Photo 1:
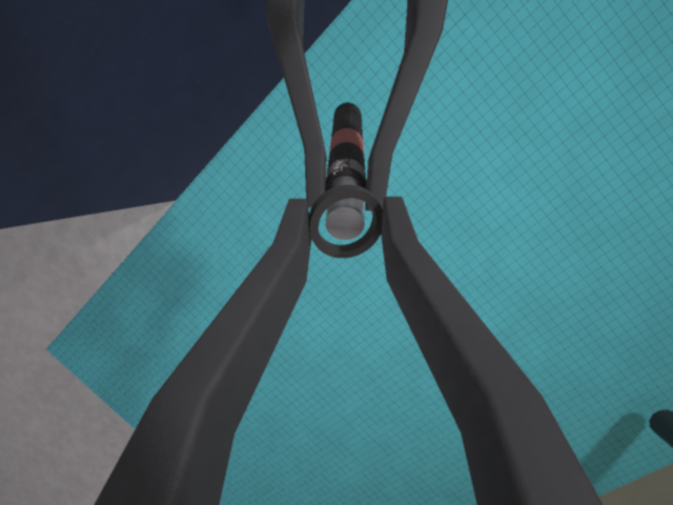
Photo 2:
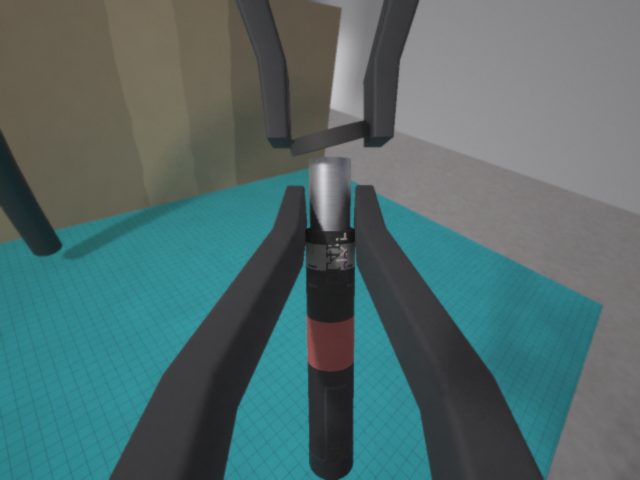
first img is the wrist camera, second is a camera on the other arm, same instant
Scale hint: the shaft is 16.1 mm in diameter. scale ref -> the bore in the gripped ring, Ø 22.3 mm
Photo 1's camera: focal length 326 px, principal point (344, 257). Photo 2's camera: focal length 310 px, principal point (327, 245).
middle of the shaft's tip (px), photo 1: (344, 224)
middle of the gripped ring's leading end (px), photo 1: (344, 219)
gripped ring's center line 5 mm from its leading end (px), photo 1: (347, 225)
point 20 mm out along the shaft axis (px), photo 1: (344, 256)
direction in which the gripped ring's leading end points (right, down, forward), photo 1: [-0.23, -0.54, 0.81]
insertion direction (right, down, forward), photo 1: [0.02, -0.65, 0.76]
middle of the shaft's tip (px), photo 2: (329, 159)
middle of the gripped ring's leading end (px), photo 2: (330, 146)
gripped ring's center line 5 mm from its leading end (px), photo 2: (327, 132)
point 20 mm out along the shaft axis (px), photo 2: (329, 103)
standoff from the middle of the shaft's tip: 4.0 mm
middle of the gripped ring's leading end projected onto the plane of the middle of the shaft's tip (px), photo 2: (330, 157)
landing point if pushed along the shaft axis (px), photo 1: (344, 214)

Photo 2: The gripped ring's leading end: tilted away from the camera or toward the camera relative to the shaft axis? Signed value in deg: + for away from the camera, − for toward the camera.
+8

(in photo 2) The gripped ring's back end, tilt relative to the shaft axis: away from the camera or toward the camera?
toward

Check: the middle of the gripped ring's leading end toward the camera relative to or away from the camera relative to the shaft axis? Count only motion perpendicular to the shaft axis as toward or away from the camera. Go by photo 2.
toward

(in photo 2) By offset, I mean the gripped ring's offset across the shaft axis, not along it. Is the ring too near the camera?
Yes

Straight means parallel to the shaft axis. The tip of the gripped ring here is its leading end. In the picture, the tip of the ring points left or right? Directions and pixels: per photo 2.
right
